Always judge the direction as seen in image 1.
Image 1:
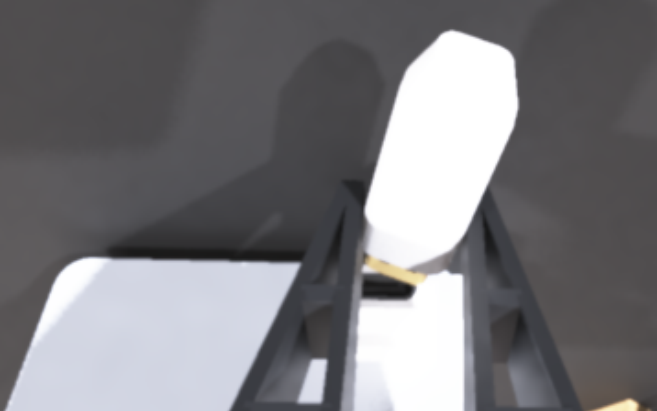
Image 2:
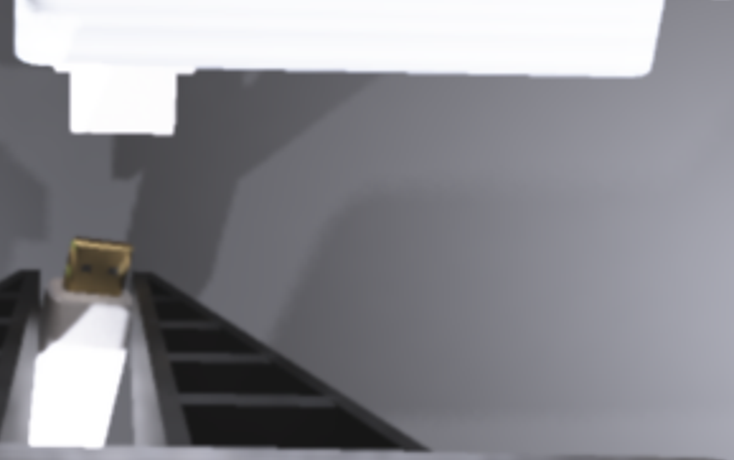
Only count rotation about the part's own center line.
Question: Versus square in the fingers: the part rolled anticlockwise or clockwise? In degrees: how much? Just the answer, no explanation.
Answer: 14° clockwise
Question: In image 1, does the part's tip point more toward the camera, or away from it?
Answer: Away
